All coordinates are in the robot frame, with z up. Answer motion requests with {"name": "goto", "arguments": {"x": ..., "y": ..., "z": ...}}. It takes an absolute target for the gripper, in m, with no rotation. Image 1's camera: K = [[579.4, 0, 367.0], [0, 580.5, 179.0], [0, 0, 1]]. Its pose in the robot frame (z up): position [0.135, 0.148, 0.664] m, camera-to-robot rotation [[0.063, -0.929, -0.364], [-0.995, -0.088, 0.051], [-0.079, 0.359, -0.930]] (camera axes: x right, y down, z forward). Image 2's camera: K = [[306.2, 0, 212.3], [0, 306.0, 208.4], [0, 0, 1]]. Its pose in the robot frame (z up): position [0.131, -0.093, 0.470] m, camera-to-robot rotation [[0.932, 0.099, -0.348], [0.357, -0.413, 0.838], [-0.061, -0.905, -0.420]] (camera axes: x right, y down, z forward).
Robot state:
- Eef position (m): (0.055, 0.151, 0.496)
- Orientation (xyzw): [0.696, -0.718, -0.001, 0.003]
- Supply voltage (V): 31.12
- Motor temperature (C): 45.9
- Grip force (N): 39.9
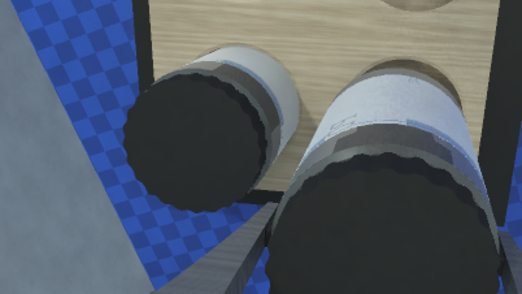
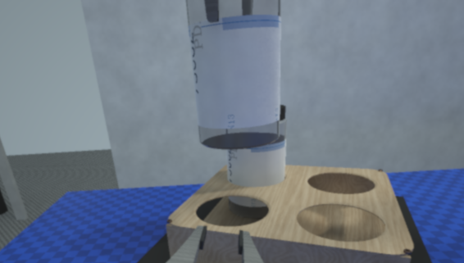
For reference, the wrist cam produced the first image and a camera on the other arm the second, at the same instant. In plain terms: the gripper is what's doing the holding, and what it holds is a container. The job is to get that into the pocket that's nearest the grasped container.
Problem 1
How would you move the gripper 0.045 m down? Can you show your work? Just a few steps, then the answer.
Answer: Now at (0.055, 0.151, 0.496)
Move by (0.000, 0.000, -0.045)
x: 0.055 + 0.000 = 0.055
y: 0.151 + 0.000 = 0.151
z: 0.496 - 0.045 = 0.451
Answer: {"name": "goto", "arguments": {"x": 0.055, "y": 0.151, "z": 0.451}}
